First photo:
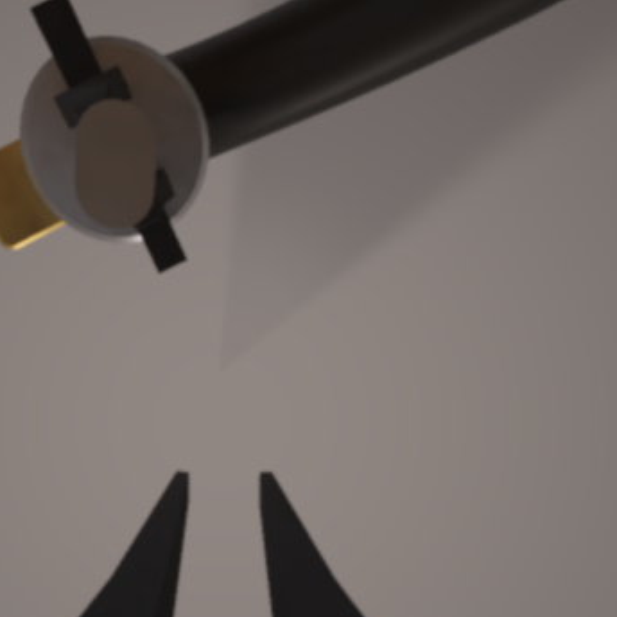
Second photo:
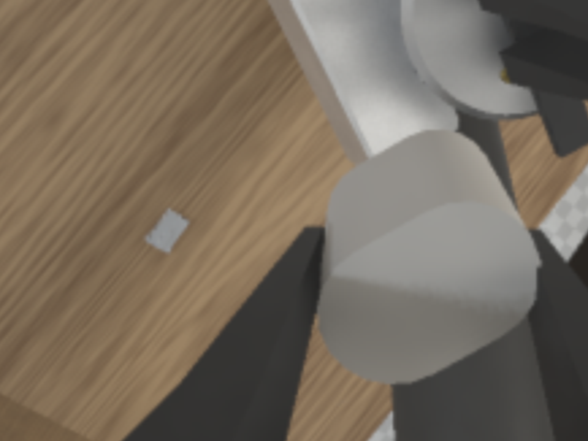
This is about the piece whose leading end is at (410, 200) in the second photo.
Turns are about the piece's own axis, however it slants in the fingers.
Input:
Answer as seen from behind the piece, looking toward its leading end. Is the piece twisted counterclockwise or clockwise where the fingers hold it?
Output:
counterclockwise
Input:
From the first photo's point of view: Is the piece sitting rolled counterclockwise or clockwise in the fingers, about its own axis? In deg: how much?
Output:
clockwise, 30°
